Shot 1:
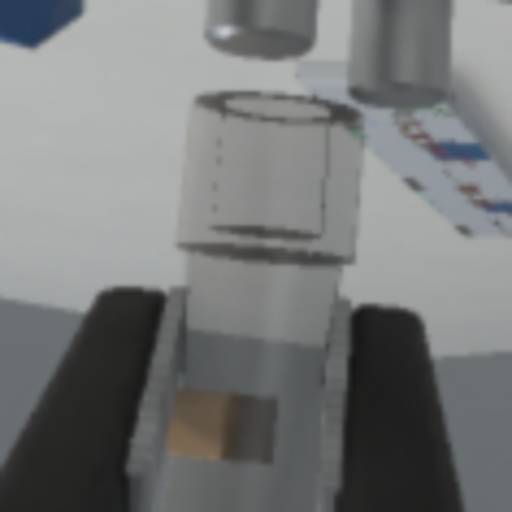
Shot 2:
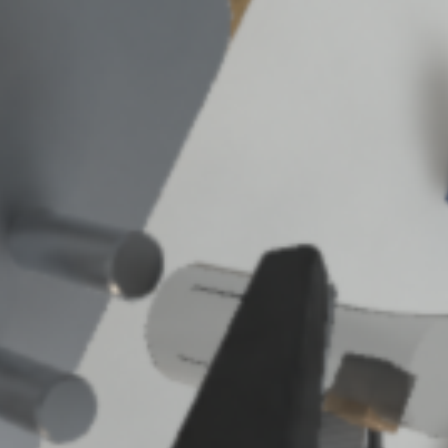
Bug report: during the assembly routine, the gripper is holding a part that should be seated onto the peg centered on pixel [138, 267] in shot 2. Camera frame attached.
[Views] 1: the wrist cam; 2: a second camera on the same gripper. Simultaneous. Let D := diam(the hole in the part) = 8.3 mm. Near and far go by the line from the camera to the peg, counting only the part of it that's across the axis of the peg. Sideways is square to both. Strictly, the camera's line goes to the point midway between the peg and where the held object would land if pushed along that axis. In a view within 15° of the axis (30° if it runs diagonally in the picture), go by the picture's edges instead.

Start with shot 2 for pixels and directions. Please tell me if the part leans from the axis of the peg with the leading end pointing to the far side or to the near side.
near side
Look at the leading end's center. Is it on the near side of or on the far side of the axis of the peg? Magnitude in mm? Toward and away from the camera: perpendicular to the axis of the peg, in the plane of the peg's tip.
far side, 8.7 mm
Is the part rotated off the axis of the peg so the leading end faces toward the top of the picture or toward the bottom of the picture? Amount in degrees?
down, 0.9 degrees
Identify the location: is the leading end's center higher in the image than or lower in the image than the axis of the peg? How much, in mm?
lower, 4.4 mm
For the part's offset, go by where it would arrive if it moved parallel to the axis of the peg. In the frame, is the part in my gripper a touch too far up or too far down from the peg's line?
down
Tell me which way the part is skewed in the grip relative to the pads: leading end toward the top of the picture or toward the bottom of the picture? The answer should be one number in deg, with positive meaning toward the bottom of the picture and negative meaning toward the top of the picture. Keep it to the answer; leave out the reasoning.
-0.8
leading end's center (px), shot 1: (277, 108)
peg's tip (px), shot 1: (397, 100)
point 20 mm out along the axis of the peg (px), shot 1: (383, 356)
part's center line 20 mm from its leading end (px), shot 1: (255, 359)
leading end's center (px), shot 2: (192, 323)
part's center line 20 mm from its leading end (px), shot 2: (336, 355)
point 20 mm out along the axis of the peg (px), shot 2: (274, 299)
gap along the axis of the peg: 0.4 mm
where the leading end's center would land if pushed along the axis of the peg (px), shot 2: (190, 322)
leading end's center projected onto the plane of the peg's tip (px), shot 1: (278, 103)
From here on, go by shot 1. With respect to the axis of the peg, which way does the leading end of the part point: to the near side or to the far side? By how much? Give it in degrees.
near side, 2.3 degrees
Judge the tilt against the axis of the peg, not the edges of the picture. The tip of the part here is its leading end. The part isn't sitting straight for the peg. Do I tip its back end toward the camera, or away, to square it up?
Toward
